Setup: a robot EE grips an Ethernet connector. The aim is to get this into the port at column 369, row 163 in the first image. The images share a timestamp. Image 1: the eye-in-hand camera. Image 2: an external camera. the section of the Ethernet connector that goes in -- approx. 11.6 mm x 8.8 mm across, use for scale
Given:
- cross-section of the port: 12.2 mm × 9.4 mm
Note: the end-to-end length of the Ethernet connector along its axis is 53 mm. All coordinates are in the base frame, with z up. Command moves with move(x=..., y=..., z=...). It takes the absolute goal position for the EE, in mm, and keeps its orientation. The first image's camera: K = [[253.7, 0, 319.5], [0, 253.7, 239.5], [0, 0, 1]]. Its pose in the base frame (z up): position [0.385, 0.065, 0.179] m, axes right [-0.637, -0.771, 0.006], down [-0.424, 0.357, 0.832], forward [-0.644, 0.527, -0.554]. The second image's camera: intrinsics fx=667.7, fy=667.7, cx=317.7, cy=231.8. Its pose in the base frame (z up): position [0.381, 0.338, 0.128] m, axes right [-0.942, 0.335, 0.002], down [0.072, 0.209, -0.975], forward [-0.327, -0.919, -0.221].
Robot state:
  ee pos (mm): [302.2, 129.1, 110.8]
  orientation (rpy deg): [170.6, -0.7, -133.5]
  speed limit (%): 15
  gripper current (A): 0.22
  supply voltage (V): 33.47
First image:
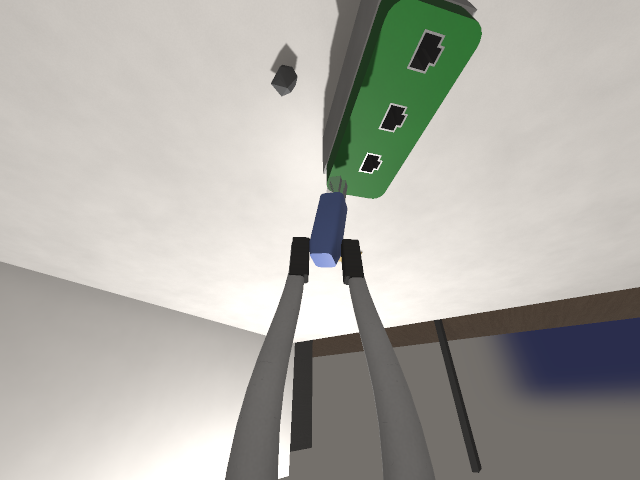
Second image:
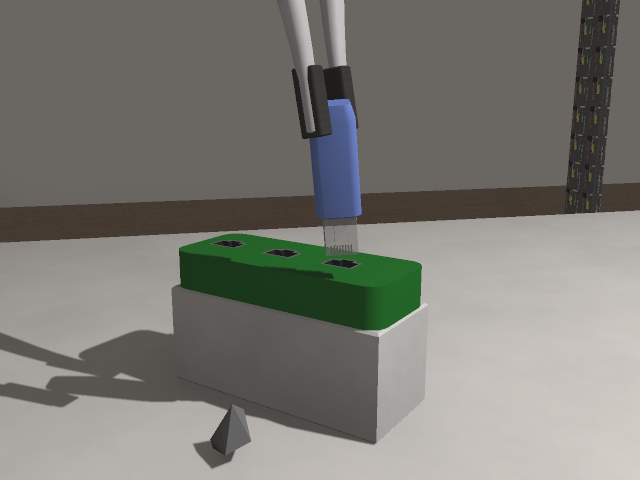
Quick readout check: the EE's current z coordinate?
110.8

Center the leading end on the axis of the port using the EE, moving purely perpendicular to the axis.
move(x=295.1, y=110.2, z=110.8)
